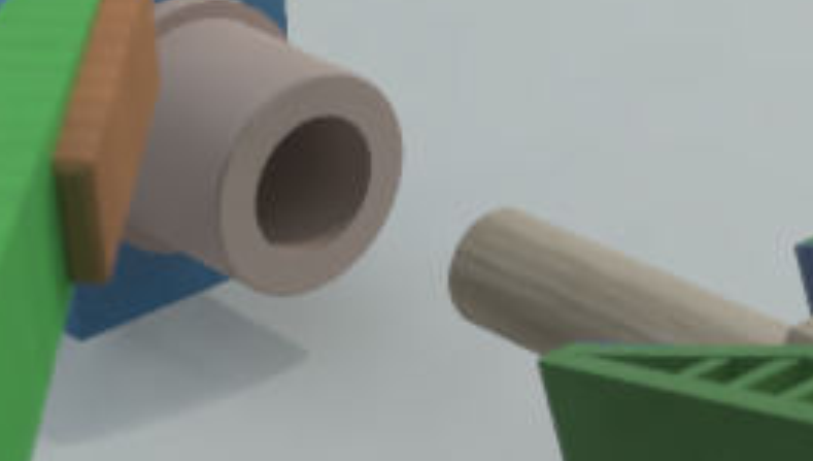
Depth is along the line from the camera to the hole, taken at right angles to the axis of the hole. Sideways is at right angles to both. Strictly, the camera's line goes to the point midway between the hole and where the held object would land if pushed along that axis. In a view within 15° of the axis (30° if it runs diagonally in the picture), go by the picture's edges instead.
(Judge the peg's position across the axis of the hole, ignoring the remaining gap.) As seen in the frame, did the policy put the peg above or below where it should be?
Above

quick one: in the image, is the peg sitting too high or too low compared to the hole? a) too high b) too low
a

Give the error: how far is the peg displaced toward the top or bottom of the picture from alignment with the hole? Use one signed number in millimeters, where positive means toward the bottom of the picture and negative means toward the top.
-1 mm

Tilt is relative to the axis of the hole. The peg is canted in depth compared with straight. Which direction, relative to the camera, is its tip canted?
Away from the camera
